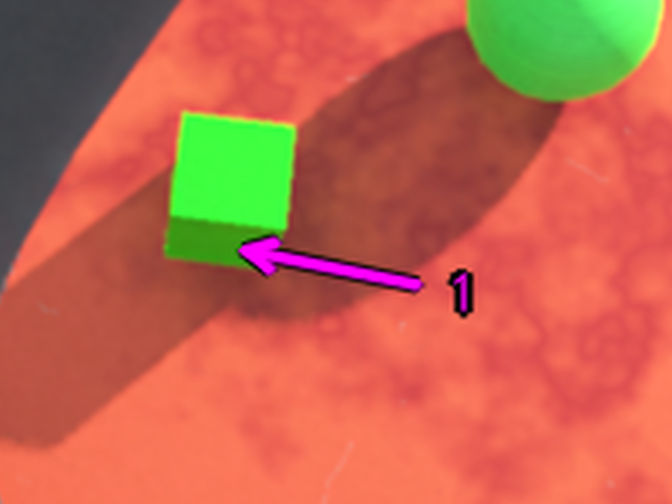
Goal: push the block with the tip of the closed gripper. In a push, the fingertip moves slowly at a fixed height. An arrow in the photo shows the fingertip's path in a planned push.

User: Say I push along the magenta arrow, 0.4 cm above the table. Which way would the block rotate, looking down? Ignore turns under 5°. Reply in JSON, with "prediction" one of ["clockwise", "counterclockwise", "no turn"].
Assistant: {"prediction": "clockwise"}
